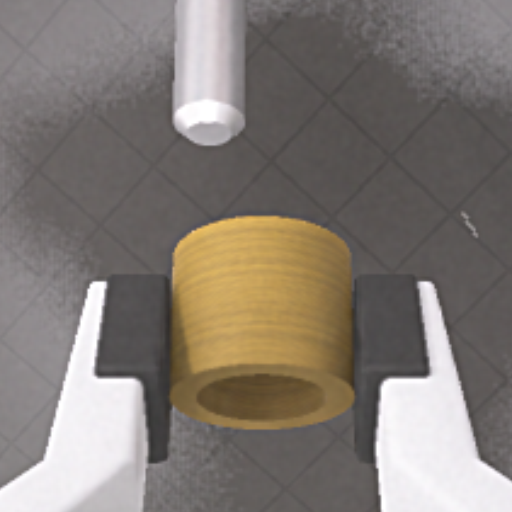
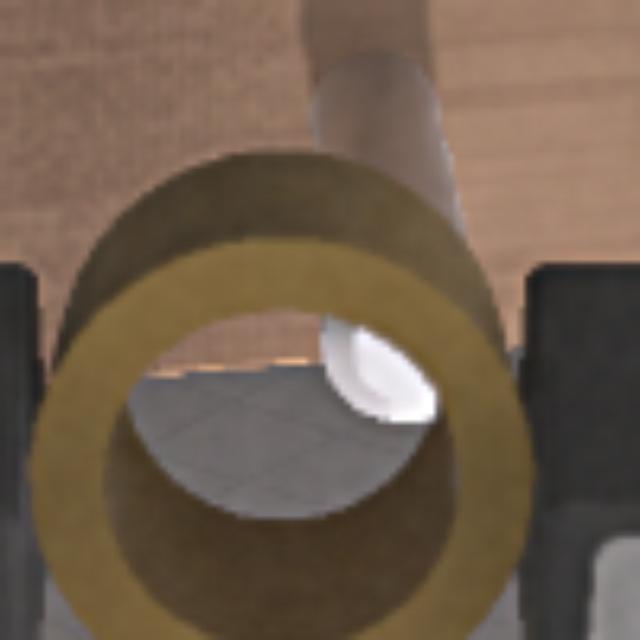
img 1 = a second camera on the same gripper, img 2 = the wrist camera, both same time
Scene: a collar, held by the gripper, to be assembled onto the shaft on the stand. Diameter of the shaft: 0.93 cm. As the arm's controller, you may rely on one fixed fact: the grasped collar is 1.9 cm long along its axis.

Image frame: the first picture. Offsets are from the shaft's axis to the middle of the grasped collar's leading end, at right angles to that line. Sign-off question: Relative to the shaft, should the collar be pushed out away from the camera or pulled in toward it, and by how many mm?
In toward the camera, 3 mm

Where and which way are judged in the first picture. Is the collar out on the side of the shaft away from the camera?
Yes

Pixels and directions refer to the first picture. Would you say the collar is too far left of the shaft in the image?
No

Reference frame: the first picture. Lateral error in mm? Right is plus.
7 mm

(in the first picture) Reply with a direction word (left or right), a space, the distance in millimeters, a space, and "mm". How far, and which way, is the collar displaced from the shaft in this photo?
right 7 mm
